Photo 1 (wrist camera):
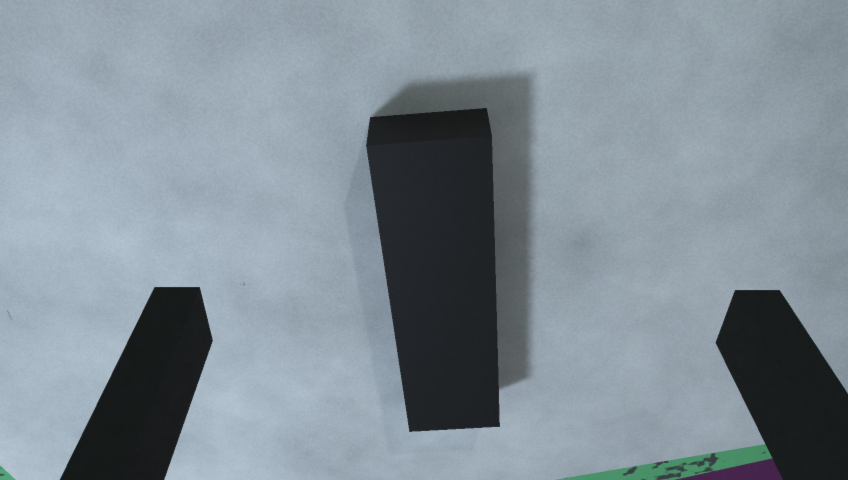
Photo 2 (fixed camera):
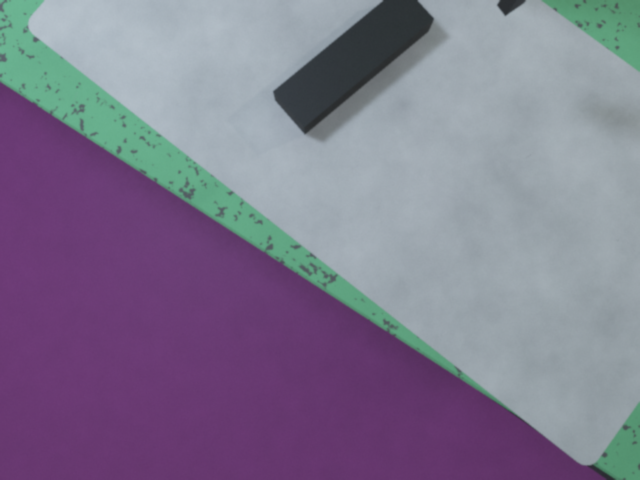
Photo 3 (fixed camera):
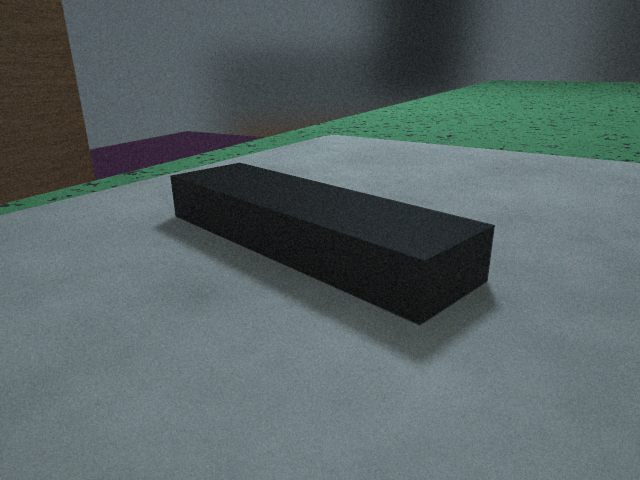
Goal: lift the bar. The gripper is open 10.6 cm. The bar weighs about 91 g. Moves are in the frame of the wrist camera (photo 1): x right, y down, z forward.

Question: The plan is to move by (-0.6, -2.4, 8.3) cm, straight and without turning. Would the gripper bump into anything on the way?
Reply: No
